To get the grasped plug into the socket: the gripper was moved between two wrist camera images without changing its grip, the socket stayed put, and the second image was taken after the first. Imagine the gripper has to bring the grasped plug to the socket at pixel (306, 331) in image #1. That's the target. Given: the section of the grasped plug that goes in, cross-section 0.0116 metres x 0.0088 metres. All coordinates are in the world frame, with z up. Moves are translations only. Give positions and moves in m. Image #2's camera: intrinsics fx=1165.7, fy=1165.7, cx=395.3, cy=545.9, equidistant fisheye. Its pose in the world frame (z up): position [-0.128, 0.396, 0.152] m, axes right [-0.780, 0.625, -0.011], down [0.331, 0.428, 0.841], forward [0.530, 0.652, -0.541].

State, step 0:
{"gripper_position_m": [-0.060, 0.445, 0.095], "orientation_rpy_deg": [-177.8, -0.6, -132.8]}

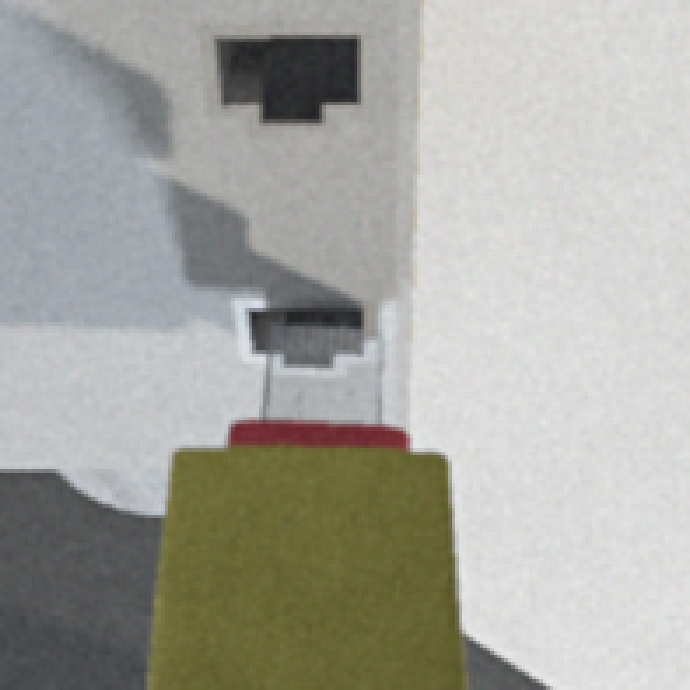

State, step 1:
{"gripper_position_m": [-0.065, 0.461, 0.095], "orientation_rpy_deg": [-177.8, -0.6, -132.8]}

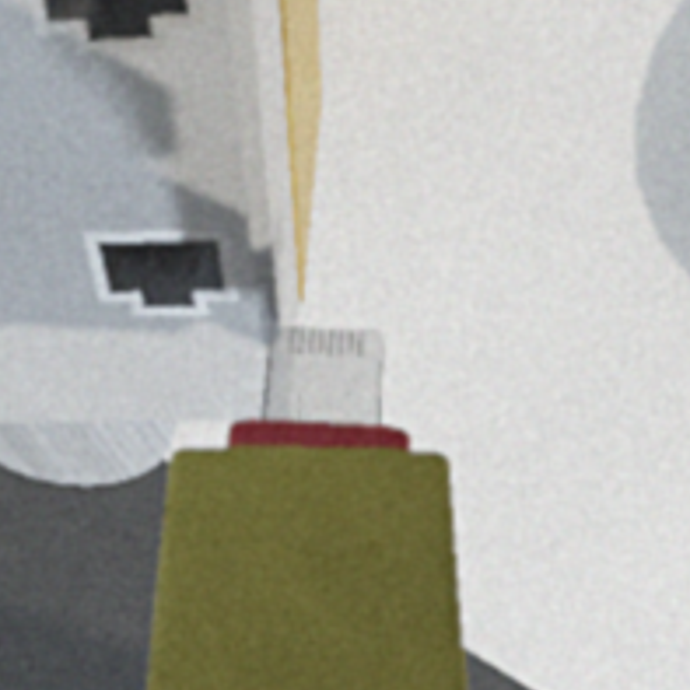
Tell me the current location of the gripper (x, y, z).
[-0.065, 0.461, 0.095]

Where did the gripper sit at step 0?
[-0.060, 0.445, 0.095]

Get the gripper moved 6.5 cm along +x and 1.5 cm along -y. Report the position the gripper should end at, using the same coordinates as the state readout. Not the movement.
[0.000, 0.446, 0.095]
